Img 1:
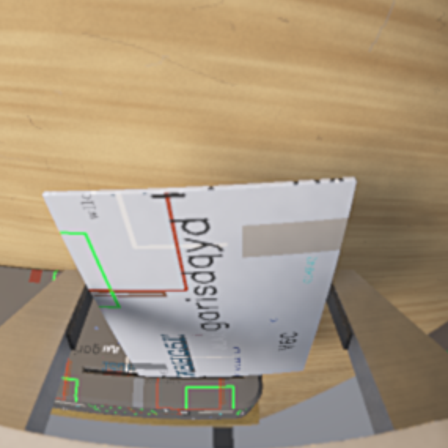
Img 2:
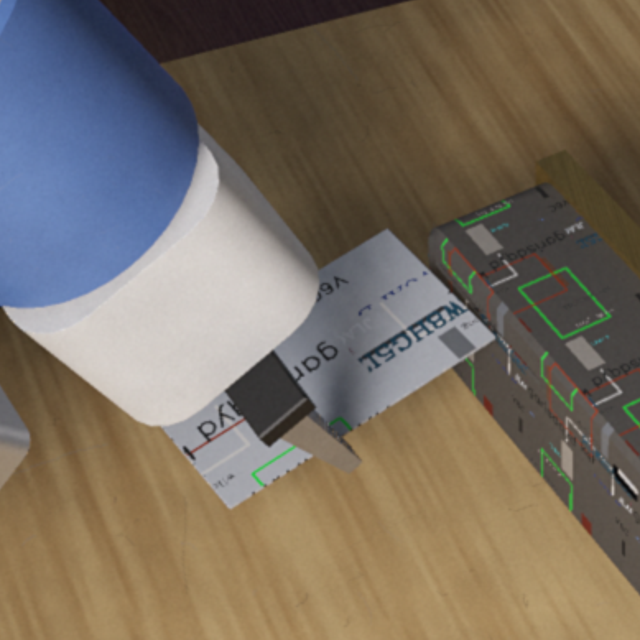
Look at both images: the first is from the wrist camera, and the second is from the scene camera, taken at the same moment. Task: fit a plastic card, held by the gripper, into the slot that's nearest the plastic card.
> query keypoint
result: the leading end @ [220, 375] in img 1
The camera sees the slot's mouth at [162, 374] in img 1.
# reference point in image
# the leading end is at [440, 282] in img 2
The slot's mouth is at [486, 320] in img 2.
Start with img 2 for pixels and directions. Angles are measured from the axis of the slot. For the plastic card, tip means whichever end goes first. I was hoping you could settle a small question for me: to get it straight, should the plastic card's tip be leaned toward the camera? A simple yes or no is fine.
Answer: No
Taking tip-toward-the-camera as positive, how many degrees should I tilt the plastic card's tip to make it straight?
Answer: -4 degrees
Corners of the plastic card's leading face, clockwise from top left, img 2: [390, 231], [492, 333], [493, 335], [391, 233]
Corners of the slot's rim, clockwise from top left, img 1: [87, 368], [240, 372], [240, 376], [86, 371]
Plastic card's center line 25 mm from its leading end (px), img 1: [216, 345]
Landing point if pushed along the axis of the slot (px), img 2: [450, 277]
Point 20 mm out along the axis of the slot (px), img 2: [423, 348]
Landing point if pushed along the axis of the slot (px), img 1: [220, 377]
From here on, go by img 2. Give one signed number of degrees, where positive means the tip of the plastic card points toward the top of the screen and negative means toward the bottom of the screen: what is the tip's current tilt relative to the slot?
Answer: 9
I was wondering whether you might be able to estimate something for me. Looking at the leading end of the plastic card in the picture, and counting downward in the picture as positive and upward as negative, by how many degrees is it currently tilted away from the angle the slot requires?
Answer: -9°
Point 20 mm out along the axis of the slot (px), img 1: [155, 361]
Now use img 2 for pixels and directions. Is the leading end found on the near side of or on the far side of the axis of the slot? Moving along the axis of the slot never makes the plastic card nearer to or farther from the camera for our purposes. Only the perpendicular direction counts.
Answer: Far side
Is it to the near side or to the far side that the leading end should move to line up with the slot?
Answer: Near side
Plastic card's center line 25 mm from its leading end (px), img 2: [367, 327]
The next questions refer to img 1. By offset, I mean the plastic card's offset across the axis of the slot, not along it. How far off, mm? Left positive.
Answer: -19.6 mm
